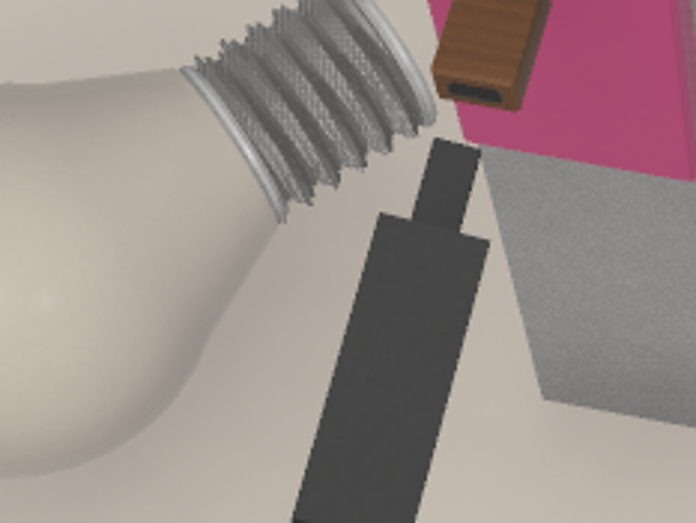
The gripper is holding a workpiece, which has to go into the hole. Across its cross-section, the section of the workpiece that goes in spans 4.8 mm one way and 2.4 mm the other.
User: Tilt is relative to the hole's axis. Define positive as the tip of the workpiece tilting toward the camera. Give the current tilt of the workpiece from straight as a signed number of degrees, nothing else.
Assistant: 6
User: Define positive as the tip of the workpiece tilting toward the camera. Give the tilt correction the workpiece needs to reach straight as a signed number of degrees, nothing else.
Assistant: -6
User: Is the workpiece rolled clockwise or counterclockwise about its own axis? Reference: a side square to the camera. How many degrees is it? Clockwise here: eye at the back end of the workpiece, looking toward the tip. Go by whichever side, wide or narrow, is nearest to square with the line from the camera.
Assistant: Can't tell exactly from this view: probably between 12 degrees clockwise and 17 degrees counterclockwise. I'd look again from closer, or from another side.
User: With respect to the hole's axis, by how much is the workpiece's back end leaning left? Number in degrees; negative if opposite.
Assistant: -2
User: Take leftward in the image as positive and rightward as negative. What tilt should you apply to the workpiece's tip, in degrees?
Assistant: -2°
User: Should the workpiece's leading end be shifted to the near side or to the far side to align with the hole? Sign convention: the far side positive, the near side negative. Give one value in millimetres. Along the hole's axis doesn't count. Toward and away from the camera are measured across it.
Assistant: -3
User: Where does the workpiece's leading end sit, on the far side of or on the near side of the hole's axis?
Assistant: Far side
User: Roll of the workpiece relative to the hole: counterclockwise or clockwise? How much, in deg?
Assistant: Hard to tell from this view: somewhere between 34 degrees clockwise and 6 degrees clockwise. A closer look or another angle would help.
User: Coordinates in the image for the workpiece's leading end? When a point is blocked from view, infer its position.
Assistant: (457, 146)
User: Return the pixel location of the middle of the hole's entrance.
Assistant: (474, 92)
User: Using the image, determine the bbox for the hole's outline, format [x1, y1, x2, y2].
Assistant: [447, 82, 501, 103]
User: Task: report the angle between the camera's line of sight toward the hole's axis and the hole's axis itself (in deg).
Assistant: 64
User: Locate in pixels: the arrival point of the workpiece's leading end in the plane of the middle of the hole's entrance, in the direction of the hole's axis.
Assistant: (470, 104)
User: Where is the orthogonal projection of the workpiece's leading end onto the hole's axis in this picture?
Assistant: (461, 135)
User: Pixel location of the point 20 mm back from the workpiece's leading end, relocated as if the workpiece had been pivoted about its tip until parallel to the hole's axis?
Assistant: (399, 334)
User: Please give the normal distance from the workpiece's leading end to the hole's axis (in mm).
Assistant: 3
